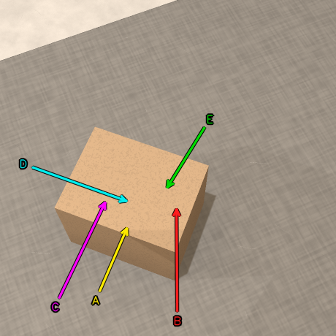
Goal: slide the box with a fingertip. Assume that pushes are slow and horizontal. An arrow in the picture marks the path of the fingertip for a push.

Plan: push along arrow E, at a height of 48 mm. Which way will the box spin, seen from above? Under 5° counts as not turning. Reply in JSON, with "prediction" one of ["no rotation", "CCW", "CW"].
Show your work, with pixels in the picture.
The push goes from (204, 127) to (167, 186).
In the picture, it goes mostly down.
The center of mass is at (135, 205). Projected to the push's height, it's at (134, 195).
The push's line passes right of the center of mass.
Pushing down, right of the center of mass, turns it clockwise.
Answer: {"prediction": "CW"}
